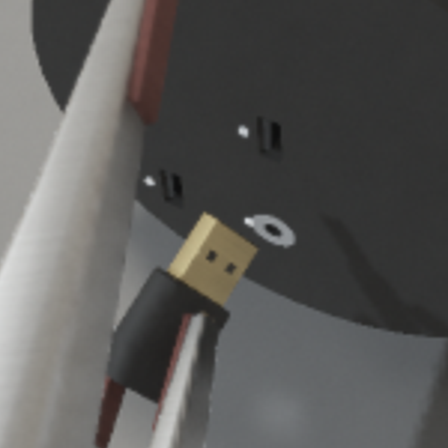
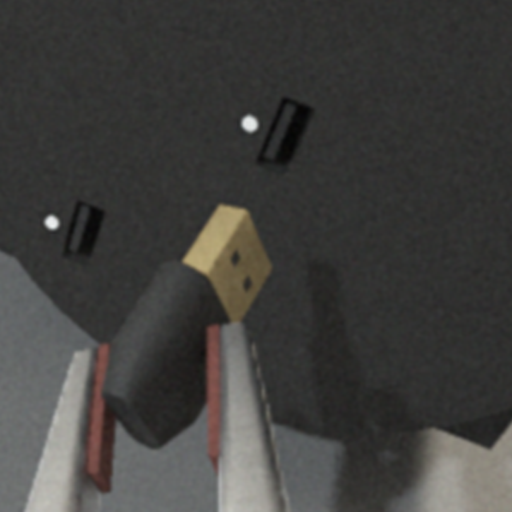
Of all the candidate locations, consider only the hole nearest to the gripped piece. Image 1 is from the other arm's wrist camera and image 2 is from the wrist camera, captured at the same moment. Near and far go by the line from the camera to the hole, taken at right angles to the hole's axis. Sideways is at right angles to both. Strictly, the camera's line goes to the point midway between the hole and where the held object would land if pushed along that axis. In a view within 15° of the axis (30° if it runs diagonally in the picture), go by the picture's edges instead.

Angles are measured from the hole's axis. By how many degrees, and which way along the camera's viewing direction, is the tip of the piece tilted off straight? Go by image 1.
25° toward the camera
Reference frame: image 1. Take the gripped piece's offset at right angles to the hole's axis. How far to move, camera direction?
7 mm toward the camera.
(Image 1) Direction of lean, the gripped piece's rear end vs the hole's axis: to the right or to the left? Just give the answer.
Left
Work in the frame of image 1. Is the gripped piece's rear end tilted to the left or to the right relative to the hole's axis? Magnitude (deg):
2° left
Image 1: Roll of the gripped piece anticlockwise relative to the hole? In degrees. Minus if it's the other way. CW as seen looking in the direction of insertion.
+32
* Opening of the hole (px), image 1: (269, 140)
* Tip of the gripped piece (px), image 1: (232, 229)
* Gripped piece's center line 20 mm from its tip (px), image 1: (168, 331)
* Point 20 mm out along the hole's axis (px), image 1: (218, 227)
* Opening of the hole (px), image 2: (284, 137)
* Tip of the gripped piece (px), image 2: (247, 236)
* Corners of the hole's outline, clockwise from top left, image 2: (283, 95), (316, 109), (285, 177), (254, 164)
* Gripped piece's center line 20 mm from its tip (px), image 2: (173, 353)
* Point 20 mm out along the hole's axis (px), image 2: (257, 214)
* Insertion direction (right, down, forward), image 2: [0.23, -0.60, 0.77]
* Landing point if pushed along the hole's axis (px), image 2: (268, 176)
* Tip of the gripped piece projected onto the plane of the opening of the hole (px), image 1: (270, 162)
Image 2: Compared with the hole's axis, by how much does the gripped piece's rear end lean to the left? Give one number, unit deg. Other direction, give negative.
+11
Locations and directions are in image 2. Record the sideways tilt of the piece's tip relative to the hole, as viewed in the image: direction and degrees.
Right, 11°
